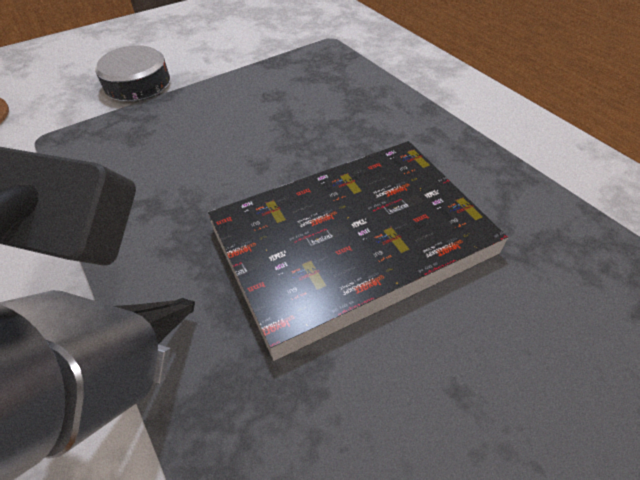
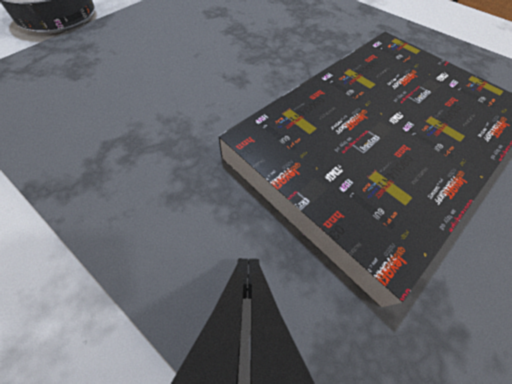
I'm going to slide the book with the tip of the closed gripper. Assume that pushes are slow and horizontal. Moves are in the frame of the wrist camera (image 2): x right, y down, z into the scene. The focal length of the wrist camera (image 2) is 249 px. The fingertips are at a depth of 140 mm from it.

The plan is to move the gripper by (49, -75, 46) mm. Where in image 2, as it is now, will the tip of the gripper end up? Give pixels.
(315, 146)

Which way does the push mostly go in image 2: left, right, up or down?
up

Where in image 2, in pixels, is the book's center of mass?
(383, 131)

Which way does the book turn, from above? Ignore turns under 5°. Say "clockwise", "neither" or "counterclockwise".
clockwise
